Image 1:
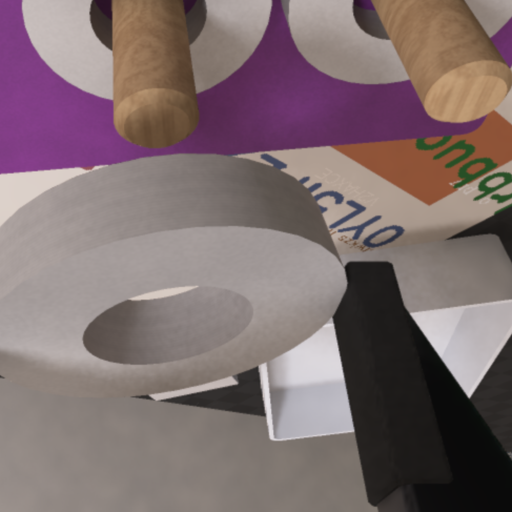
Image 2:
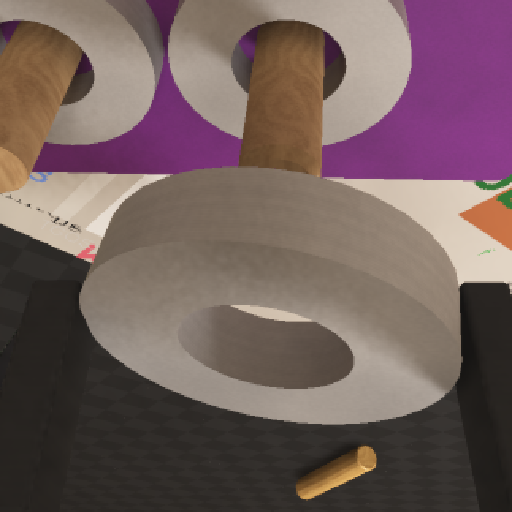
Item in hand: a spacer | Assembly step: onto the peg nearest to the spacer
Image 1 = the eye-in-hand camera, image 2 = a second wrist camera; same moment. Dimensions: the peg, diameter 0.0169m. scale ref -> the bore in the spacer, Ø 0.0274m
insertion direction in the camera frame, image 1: [-0.07, -0.74, 0.67]
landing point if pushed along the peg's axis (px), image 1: (150, 146)
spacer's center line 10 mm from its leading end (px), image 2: (267, 337)
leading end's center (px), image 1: (157, 261)
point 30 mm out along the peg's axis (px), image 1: (167, 263)
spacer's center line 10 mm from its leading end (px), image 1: (167, 315)
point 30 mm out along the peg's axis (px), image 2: (267, 317)
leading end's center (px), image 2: (277, 281)
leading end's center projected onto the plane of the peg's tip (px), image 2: (286, 162)
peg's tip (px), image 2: (278, 180)
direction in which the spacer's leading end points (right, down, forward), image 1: [-0.17, -0.74, 0.66]
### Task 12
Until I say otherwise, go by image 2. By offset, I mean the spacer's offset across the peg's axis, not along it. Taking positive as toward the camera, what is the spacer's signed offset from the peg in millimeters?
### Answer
+5.7 mm
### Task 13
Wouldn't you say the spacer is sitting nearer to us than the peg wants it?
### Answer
Yes
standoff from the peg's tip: 26.3 mm
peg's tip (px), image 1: (157, 126)
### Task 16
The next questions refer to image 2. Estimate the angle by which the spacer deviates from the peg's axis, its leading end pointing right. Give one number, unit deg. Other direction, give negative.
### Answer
6
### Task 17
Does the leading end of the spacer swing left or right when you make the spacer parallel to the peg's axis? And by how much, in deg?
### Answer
left, 6 degrees
